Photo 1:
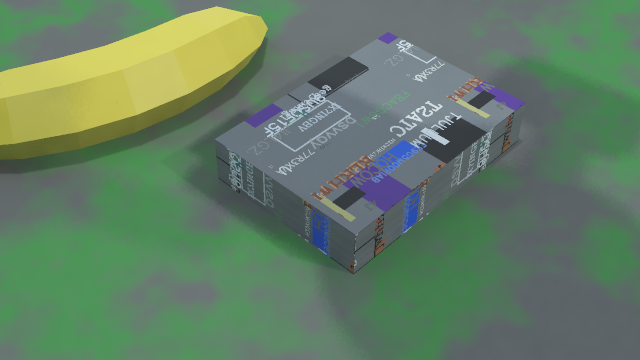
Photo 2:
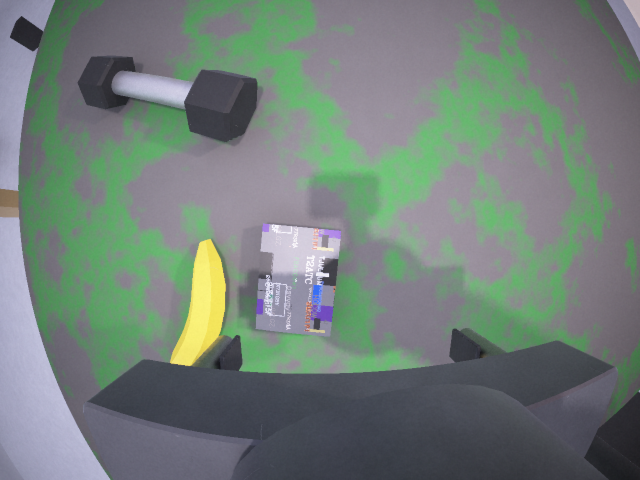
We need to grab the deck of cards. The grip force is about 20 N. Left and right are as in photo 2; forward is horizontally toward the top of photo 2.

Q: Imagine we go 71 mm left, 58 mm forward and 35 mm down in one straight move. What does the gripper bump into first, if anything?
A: Nothing
